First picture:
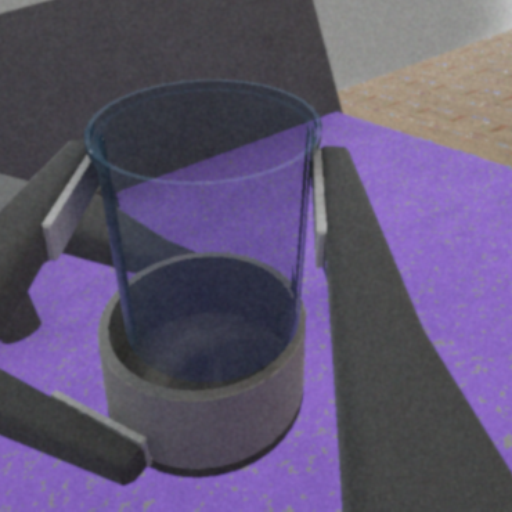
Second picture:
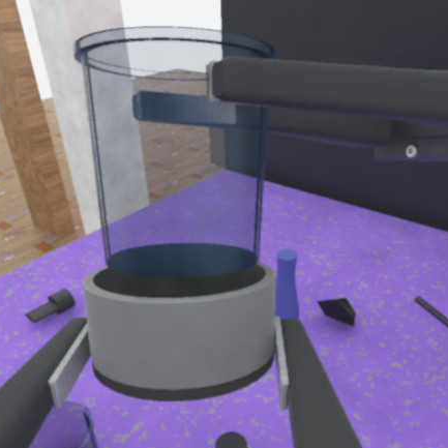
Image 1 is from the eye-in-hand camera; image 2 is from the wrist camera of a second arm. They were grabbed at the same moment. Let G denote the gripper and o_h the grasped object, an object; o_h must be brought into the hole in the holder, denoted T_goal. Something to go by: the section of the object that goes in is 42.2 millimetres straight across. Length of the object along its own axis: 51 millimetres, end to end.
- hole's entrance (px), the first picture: (203, 314)
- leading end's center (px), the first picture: (213, 310)
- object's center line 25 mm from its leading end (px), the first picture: (210, 226)
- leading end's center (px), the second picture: (183, 258)
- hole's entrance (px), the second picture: (181, 272)
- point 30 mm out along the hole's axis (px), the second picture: (175, 157)
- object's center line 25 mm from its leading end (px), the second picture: (180, 165)
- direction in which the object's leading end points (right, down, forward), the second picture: [0.00, 0.96, 0.29]
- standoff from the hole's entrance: 3.1 mm
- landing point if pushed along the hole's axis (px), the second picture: (184, 269)
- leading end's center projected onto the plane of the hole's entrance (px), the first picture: (214, 320)
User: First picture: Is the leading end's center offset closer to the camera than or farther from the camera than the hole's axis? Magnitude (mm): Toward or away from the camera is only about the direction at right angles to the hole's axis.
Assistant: 2.6 mm closer
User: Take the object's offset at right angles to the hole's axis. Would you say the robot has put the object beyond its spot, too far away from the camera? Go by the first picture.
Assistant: No
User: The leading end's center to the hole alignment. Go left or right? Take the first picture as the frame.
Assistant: left
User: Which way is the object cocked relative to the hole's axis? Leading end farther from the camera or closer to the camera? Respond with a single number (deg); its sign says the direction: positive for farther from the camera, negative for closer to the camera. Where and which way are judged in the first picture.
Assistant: 1
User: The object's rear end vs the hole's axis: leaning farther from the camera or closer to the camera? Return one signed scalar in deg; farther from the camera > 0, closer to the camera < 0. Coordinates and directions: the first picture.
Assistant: -1
